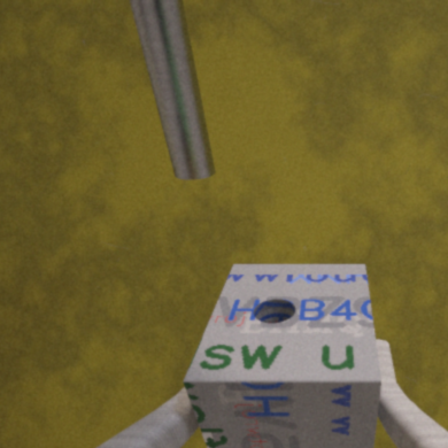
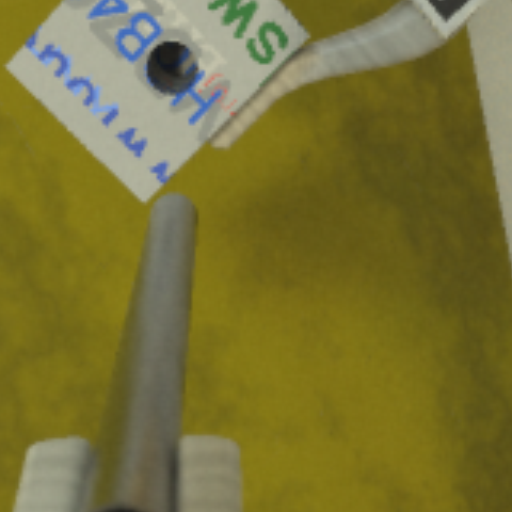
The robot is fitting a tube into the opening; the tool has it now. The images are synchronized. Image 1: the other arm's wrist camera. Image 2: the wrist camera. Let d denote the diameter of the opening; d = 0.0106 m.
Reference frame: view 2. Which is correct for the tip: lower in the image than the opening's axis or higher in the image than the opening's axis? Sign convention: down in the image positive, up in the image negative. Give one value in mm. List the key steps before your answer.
Tip at (174, 217), opening at (172, 68)
Gap along the axis ≈ 27.9 mm
Pushed straight in, it lands at (179, 184)
Its miss has a component of 116.1 px down in the image
Scale that way ≈ 4.88 px/mm
Offset = 116.1 / 4.88 = 23.8 mm
=> 23.8

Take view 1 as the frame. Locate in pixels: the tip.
(195, 173)

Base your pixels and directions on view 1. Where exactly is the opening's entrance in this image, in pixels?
(274, 310)

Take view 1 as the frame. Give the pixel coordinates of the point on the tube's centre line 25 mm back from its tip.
(164, 35)

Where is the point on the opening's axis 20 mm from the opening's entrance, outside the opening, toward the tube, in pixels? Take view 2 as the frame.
(167, 81)

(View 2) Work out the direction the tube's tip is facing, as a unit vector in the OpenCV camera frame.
[0.00, -0.45, 0.89]

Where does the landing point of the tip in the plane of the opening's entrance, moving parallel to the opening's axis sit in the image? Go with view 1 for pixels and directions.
(218, 278)

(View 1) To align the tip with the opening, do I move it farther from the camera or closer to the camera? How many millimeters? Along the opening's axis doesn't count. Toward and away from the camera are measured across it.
Closer, 20.1 mm
